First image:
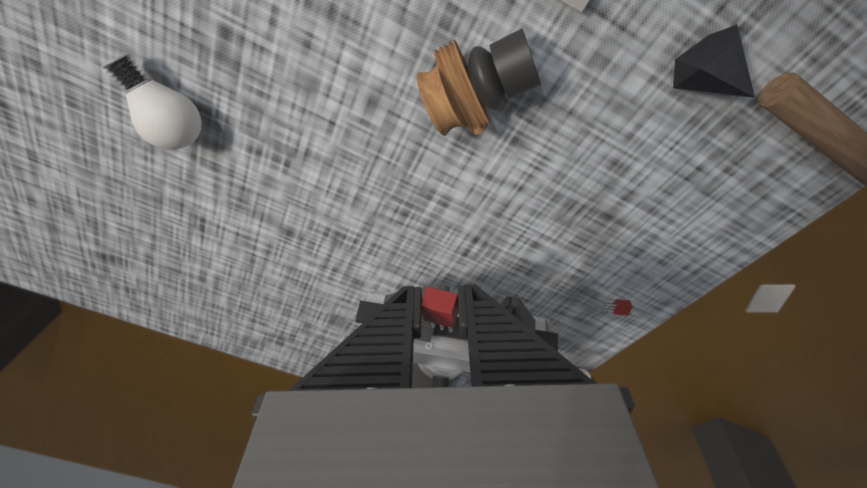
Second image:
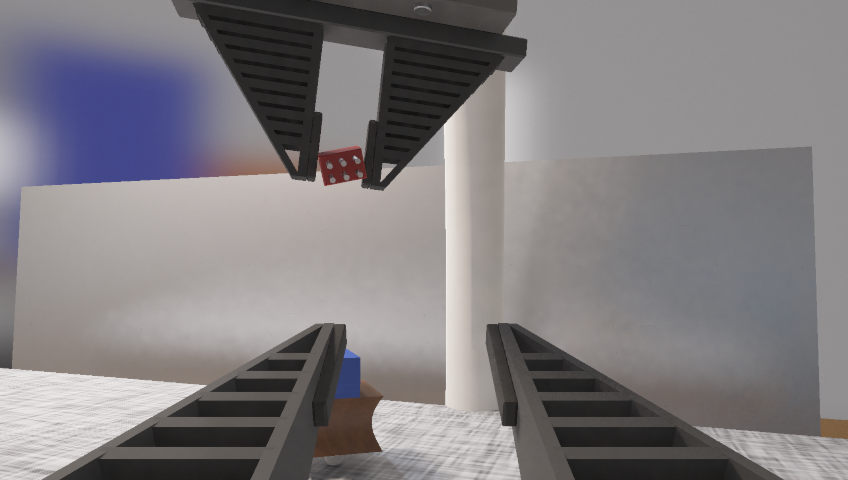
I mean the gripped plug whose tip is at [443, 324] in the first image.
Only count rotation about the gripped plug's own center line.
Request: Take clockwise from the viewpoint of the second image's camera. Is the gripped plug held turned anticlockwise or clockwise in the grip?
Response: anticlockwise
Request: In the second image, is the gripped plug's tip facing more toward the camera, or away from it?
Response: toward
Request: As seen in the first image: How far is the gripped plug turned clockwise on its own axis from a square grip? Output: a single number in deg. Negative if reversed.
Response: 18
